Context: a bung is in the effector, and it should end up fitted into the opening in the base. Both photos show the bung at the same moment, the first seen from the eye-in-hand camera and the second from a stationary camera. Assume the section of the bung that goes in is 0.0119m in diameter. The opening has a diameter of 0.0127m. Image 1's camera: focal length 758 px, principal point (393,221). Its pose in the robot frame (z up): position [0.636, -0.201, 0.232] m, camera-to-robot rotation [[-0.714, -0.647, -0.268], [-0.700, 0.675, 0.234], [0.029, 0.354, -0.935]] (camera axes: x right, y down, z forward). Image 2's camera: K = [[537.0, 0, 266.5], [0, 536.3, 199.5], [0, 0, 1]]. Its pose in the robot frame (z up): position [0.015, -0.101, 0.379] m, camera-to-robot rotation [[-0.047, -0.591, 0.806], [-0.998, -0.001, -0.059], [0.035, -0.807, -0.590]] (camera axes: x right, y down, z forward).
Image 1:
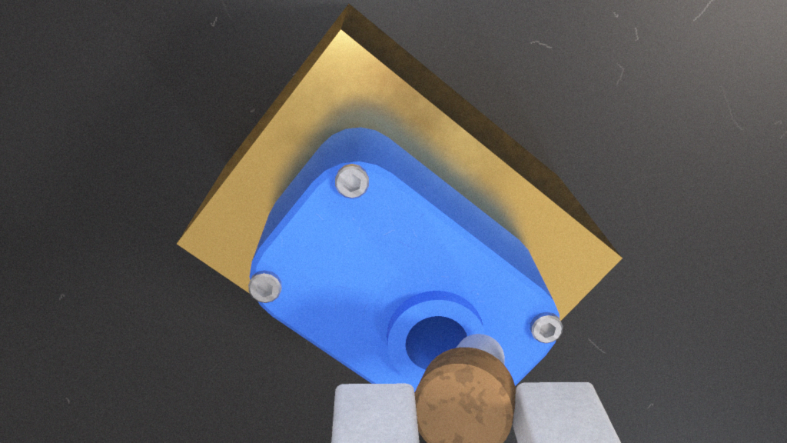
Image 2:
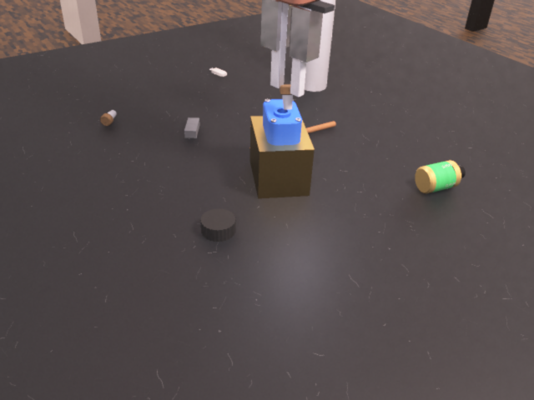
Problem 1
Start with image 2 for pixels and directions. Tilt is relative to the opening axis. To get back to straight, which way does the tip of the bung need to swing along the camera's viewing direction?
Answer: Away from the camera
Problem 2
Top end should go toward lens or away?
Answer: toward
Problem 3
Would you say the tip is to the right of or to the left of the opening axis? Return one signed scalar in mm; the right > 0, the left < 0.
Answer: 6.2
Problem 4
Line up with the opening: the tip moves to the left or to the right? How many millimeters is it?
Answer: 6.2 mm left
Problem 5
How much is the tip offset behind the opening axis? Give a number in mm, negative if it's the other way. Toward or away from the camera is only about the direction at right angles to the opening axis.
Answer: -5.0
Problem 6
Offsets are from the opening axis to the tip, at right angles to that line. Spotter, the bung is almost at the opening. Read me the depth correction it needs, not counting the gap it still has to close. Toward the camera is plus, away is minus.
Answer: -5.0 mm
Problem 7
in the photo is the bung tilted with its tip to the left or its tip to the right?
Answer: right
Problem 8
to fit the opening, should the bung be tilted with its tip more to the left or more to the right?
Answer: left
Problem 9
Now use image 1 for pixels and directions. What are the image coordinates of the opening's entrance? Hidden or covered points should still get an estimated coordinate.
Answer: (436,344)
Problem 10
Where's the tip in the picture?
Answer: (479,357)
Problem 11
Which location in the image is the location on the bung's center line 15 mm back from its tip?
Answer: (469,387)
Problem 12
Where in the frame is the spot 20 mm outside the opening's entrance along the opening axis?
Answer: (446,401)
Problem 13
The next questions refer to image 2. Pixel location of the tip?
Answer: (287,108)
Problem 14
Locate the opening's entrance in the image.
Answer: (282,110)
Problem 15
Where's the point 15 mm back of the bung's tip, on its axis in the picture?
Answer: (287,95)
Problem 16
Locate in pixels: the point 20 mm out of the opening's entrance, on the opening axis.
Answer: (283,94)
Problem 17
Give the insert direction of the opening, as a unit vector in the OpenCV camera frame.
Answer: [-0.04, 0.81, 0.59]
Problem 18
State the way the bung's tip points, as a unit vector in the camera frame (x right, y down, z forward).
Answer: [0.03, 0.95, 0.32]
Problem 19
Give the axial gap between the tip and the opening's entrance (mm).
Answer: 5.5
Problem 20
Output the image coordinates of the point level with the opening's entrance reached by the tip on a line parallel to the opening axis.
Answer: (287,113)
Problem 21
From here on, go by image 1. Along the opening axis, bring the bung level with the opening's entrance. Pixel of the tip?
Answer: (476,343)
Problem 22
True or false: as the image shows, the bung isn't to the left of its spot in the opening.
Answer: True
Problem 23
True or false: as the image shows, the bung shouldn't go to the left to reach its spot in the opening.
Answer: False
